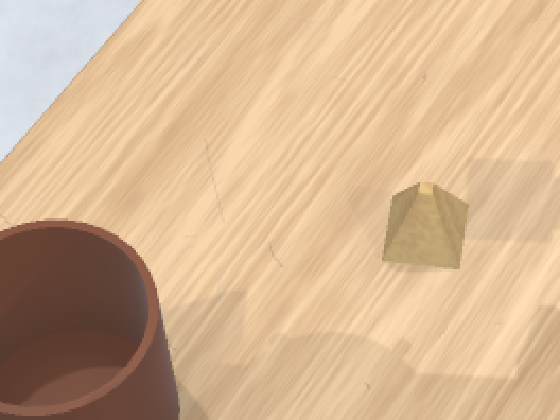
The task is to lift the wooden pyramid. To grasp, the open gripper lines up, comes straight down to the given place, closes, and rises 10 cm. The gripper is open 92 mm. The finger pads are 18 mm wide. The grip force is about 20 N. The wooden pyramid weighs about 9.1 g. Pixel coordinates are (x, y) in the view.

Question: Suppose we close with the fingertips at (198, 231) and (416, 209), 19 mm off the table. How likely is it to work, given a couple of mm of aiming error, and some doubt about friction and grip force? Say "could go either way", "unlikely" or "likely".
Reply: unlikely
